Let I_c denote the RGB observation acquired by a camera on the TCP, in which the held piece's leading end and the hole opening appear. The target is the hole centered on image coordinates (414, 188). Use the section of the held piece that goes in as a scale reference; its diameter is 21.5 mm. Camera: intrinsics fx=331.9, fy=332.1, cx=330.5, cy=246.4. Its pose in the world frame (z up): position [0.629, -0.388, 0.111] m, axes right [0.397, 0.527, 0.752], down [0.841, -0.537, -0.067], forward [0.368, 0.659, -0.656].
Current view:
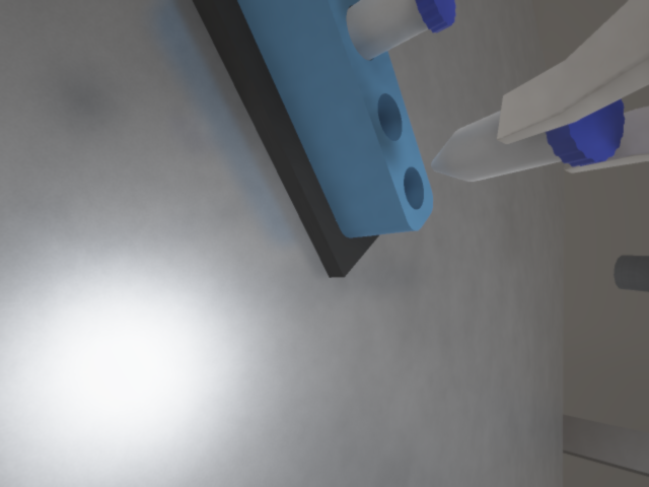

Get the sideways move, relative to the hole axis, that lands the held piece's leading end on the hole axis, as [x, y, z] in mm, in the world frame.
[12.1, 9.8, 0.0]
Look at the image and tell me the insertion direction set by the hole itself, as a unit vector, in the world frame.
[0.00, 0.00, -1.00]
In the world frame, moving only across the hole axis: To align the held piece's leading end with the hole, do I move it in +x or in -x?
+x
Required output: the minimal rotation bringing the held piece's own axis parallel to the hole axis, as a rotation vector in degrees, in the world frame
[-24, 11, 0]
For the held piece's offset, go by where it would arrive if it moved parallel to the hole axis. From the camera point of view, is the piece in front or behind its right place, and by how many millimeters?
In front, 13.1 mm
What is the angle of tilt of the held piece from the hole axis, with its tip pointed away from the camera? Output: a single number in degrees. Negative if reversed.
26.1
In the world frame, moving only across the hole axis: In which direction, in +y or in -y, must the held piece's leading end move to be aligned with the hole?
+y
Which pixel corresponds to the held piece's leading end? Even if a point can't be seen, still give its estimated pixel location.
(435, 165)
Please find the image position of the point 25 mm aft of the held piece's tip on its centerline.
(480, 150)
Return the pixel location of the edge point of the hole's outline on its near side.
(404, 190)
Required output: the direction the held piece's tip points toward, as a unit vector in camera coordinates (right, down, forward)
[-0.39, 0.00, 0.92]
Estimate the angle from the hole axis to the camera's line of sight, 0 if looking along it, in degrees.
64.2
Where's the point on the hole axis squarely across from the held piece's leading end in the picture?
(449, 181)
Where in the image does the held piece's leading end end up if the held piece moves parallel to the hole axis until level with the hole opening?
(399, 174)
